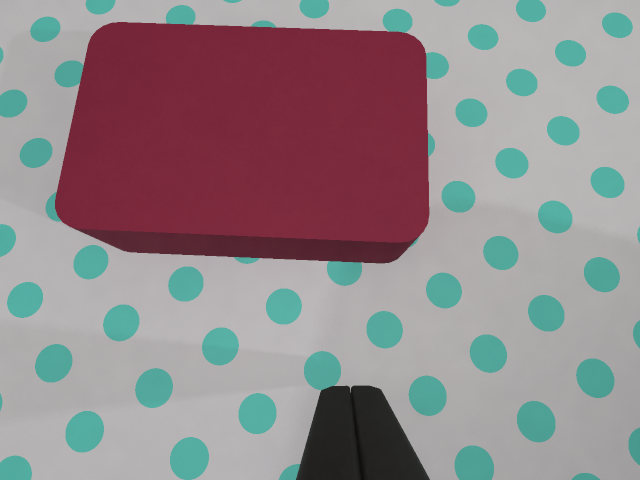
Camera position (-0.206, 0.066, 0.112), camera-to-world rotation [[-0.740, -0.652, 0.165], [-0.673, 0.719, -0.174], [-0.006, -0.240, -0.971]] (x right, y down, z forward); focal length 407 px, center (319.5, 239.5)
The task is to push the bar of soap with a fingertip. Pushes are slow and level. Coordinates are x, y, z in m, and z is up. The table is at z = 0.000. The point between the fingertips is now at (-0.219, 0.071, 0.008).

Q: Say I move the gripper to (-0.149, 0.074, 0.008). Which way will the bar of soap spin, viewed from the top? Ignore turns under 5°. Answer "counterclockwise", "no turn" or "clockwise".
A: clockwise

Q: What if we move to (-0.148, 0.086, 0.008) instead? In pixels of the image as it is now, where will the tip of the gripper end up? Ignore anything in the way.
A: (110, 246)

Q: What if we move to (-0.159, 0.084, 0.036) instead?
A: (79, 243)

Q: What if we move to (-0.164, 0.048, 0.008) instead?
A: (254, 186)
